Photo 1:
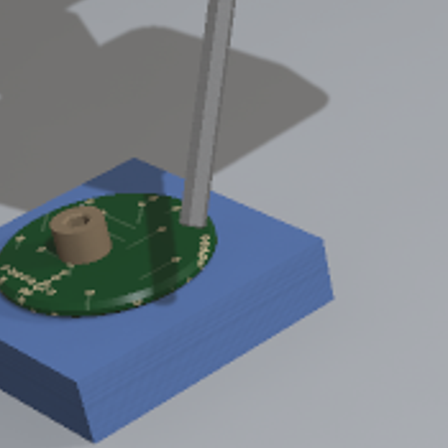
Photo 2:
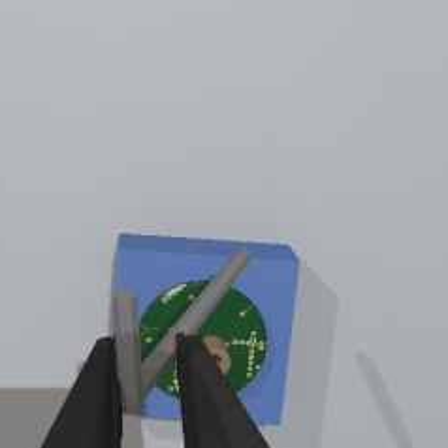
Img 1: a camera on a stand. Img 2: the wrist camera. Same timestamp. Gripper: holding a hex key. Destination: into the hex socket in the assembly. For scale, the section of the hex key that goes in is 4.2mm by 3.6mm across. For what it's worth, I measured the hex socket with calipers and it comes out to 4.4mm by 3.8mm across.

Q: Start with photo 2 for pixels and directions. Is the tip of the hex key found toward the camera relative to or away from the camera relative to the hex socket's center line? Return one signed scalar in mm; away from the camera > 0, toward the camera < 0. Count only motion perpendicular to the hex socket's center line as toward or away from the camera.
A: -34
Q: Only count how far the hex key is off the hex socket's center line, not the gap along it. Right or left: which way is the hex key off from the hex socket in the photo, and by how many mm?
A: Right, 16 mm
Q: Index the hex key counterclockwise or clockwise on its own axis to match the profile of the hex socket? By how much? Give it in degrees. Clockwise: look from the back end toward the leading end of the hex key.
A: Unclear from this view: somewhere between 32 degrees clockwise and 2 degrees clockwise. I'd look again from closer, or from another side.
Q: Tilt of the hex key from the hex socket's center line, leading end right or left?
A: Right
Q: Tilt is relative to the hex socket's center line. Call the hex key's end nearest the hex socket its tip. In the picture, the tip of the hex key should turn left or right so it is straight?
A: left
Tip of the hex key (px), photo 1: [192, 225]
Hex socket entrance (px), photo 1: [76, 219]
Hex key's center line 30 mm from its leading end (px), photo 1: [218, 27]
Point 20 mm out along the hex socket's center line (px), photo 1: [47, 112]
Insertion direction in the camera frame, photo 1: [0.09, 0.77, 0.63]
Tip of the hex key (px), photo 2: [243, 254]
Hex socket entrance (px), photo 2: [214, 362]
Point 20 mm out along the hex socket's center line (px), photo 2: [225, 410]
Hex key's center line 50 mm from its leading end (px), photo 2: [147, 376]
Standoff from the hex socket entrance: 12 mm
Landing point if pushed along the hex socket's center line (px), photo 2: [235, 235]
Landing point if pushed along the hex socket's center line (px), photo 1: [208, 294]
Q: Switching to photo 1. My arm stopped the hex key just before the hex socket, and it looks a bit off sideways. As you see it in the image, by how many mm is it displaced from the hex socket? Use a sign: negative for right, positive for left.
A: -18 mm
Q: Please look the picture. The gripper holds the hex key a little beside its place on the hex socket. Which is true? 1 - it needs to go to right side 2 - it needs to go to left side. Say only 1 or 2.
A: 2
